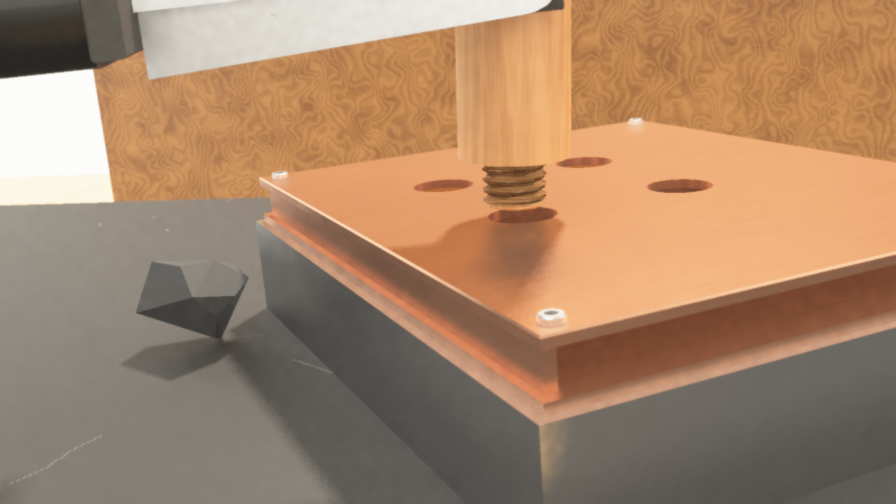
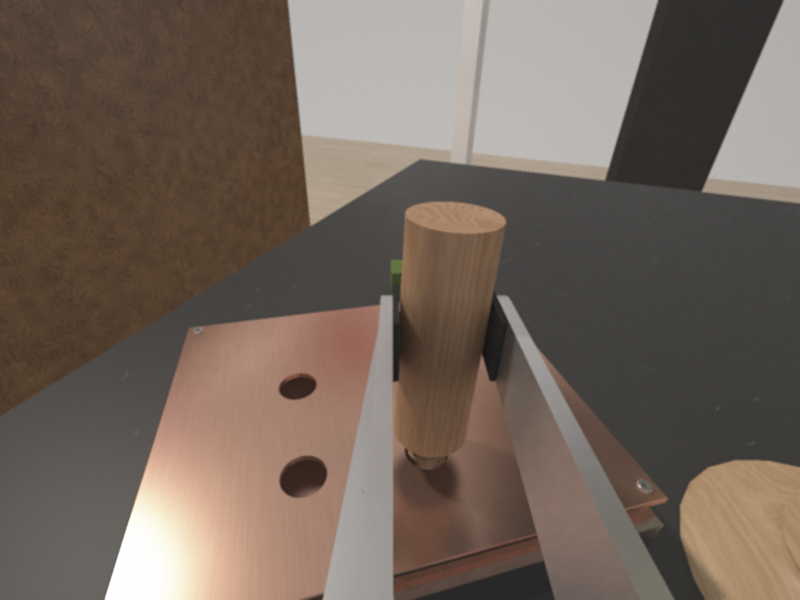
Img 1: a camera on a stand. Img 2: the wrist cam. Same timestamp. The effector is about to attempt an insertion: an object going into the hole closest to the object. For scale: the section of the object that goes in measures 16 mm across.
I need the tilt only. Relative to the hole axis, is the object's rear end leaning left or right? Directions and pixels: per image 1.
Right
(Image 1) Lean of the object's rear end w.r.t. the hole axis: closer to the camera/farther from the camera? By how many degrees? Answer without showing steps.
1° closer
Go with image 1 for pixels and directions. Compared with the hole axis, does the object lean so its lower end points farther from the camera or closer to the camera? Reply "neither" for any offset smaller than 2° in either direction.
neither
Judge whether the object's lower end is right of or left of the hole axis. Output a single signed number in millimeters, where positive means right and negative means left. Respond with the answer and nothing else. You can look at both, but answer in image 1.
-1.9
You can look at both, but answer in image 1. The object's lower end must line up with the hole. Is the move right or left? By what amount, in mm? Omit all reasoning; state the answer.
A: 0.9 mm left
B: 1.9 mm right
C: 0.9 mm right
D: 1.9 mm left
B
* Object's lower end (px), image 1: (514, 203)
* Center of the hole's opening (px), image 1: (522, 214)
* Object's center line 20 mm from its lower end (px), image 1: (513, 122)
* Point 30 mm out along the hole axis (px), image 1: (515, 93)
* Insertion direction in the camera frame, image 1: [0.07, 0.96, 0.26]
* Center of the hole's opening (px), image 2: (426, 449)
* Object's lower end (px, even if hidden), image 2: (427, 448)
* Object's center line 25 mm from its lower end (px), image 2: (433, 400)
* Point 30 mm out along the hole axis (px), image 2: (431, 395)
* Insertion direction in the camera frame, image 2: [-0.02, 0.85, 0.53]
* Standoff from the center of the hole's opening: 3.1 mm
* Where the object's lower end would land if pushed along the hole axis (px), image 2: (426, 454)
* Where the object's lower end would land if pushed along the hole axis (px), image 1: (515, 215)
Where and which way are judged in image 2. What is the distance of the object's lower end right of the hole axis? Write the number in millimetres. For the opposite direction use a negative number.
0.3
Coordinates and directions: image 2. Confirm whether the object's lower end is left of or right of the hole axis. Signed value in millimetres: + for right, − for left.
0.3
